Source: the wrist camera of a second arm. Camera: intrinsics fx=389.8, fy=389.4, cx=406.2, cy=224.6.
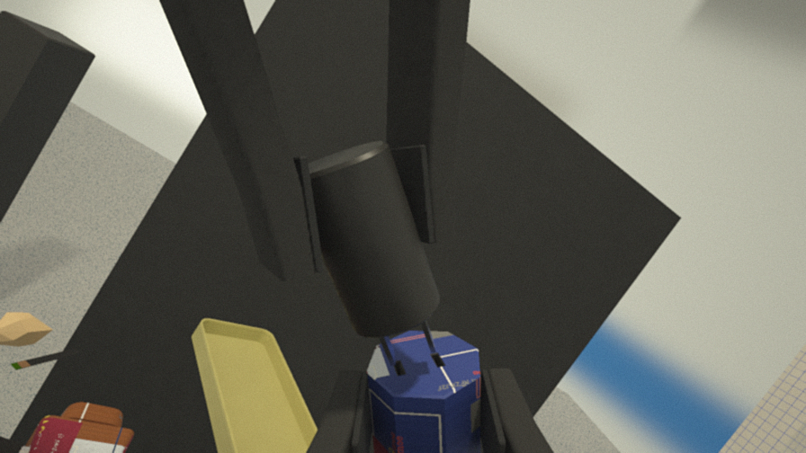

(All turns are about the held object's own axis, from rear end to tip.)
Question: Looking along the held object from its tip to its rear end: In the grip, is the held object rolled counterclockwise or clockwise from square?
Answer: Counterclockwise
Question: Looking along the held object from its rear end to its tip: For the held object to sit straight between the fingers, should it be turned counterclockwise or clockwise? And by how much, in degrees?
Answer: Counterclockwise, 30°
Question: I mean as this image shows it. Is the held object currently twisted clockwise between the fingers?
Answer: Yes
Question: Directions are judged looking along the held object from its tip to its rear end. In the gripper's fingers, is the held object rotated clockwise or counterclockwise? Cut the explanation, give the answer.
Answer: Counterclockwise
